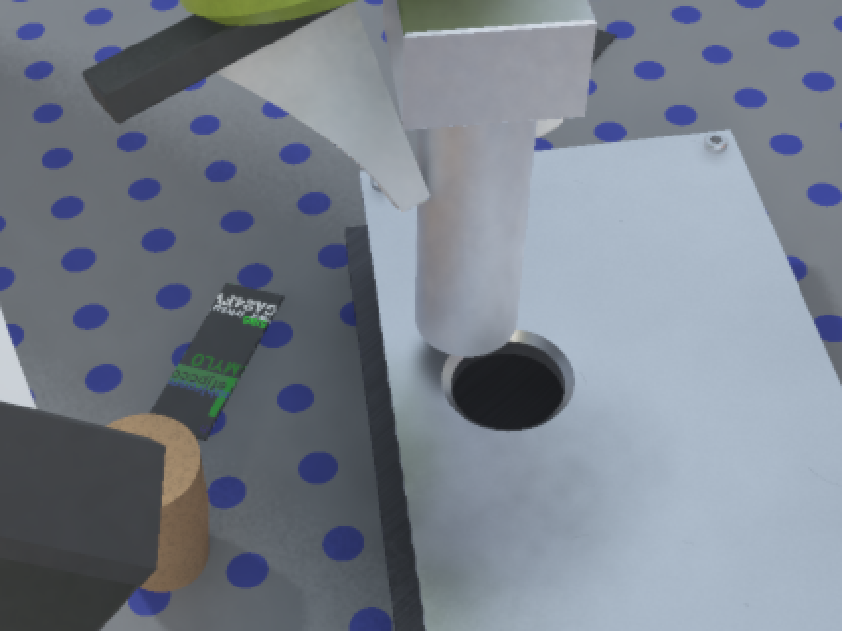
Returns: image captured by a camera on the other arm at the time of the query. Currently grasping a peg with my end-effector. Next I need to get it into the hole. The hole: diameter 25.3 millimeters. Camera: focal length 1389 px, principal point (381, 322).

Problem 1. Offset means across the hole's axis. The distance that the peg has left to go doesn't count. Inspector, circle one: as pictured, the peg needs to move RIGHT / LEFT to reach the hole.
Right

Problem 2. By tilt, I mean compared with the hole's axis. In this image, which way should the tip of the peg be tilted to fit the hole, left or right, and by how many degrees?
Right, 3 degrees

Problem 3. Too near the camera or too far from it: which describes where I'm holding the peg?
Too far from it.

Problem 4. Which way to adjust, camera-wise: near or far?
Near.

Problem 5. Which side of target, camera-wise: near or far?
Far.
